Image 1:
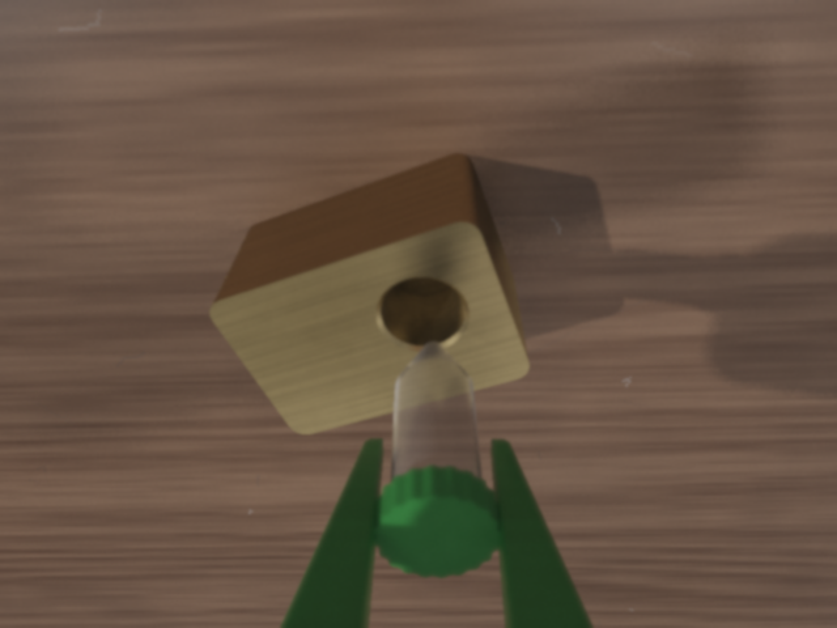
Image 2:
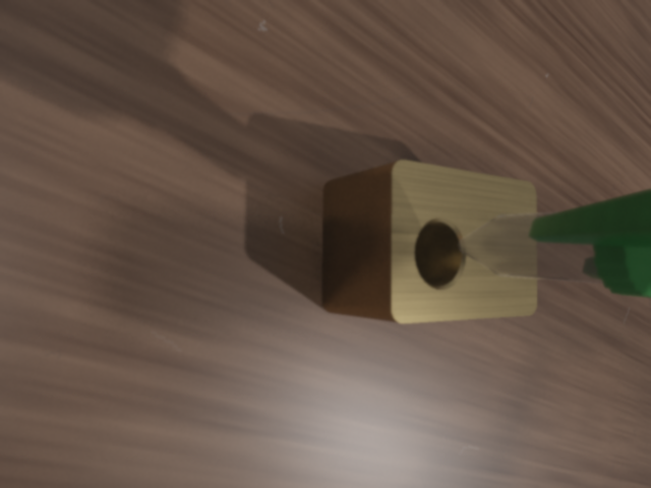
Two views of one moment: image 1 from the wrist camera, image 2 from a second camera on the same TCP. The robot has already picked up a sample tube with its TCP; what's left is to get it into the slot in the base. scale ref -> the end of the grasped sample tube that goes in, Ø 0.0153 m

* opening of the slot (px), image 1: [422, 315]
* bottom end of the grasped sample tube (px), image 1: [433, 348]
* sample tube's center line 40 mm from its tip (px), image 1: [436, 494]
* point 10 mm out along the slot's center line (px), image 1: [421, 343]
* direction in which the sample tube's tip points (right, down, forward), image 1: [0.00, -0.55, 0.83]
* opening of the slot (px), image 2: [441, 253]
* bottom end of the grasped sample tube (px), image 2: [463, 245]
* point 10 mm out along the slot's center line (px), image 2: [467, 252]
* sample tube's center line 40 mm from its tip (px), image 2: [608, 246]
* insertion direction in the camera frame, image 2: [-0.54, 0.03, 0.84]
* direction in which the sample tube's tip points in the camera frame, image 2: [-0.51, -0.02, 0.86]
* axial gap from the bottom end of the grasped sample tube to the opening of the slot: 10.1 mm
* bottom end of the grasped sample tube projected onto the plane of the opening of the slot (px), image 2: [436, 246]
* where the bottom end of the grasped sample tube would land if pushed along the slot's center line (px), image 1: [433, 320]
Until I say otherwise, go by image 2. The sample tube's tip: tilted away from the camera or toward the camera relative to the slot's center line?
away
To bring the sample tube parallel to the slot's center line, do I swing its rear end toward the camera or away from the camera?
away
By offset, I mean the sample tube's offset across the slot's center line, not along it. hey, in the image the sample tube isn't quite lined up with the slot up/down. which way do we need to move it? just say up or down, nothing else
down
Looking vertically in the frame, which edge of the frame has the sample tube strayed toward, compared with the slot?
The top edge
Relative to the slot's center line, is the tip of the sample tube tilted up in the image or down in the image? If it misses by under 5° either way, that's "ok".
ok
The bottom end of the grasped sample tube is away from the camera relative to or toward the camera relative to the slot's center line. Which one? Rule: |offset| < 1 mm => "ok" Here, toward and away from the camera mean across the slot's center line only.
toward
